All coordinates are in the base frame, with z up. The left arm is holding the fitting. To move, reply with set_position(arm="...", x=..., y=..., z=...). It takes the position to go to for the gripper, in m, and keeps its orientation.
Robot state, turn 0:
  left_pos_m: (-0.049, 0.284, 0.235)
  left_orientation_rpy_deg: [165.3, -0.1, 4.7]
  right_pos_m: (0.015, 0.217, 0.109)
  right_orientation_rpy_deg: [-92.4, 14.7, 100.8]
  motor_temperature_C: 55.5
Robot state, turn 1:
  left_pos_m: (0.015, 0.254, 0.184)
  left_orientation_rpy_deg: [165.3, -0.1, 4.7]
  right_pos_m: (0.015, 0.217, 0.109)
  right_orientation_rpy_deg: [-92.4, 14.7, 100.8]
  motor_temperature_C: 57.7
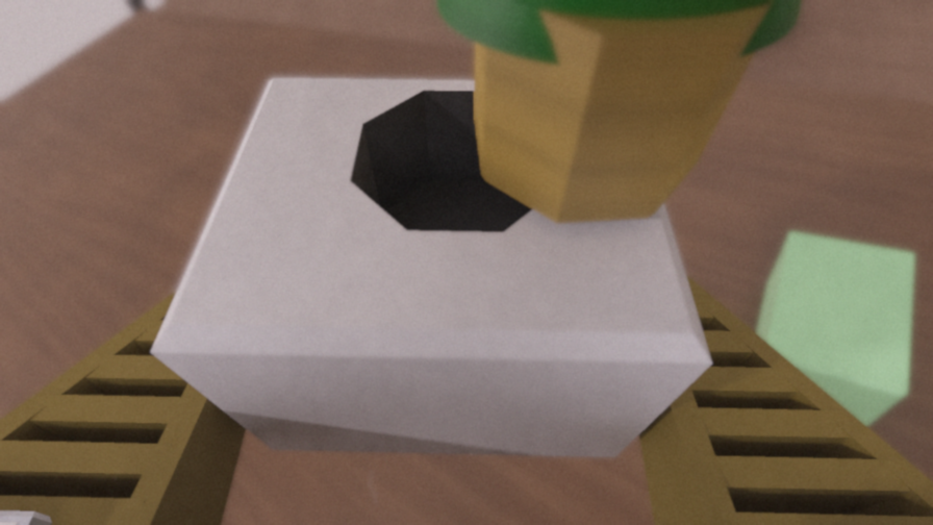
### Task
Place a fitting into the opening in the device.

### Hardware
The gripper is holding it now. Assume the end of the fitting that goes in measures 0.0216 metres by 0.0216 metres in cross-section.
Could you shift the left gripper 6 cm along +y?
set_position(arm="left", x=0.015, y=0.314, z=0.184)

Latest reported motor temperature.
57.7 C
